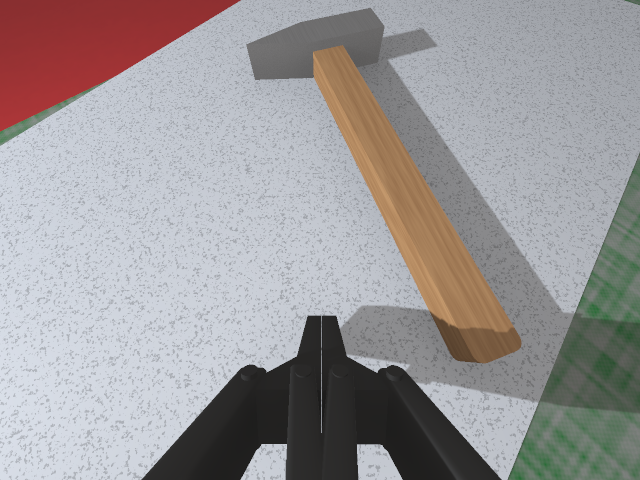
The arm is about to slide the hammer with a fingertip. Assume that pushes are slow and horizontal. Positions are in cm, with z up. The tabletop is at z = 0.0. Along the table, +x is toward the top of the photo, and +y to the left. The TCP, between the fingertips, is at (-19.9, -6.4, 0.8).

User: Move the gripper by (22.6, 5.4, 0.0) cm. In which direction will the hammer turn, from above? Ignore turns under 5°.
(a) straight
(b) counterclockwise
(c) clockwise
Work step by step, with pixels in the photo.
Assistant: The push goes from (321, 334) to (251, 25).
In the photo, it goes mostly up.
The center of mass is at (332, 59). Projected to the push's height, it's at (332, 64).
The push's line passes left of the center of mass.
Pushing up, left of the center of mass, turns it clockwise.
Answer: c
